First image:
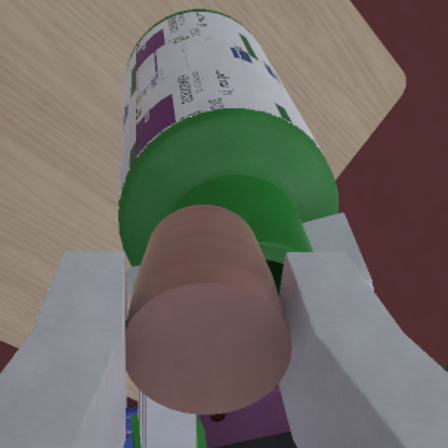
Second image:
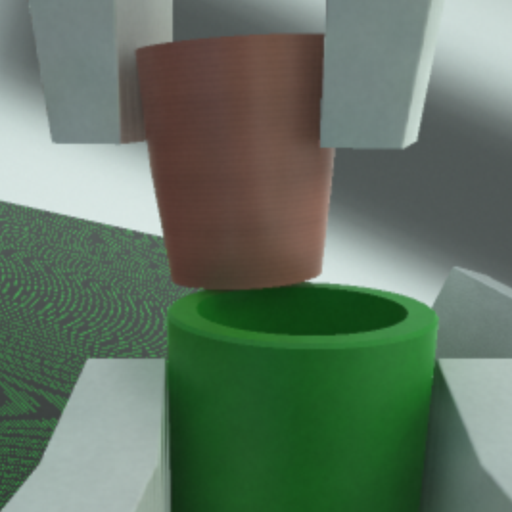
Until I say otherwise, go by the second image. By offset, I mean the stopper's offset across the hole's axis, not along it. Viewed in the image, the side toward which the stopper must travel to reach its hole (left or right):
Right

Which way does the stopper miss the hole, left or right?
left

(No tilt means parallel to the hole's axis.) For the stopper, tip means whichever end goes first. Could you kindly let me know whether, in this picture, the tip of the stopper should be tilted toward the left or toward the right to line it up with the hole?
The tip should be tilted toward the left.

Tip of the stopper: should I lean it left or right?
Left.

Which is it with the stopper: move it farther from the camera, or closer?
Move it closer to the camera, 13.2 mm.
